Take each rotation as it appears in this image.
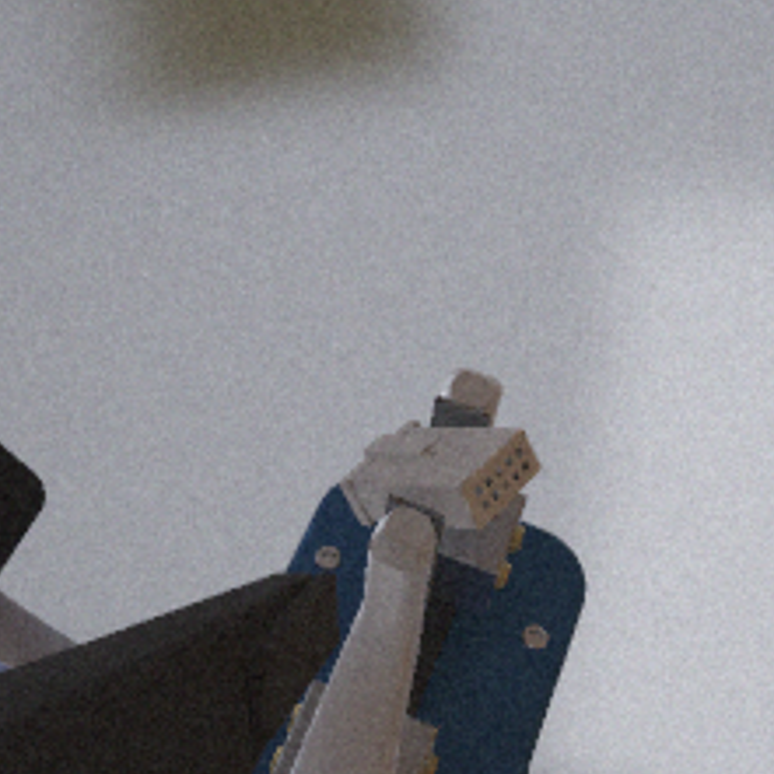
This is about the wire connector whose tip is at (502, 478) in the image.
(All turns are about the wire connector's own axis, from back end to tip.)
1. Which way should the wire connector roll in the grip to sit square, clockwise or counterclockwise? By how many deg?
16 degrees counterclockwise
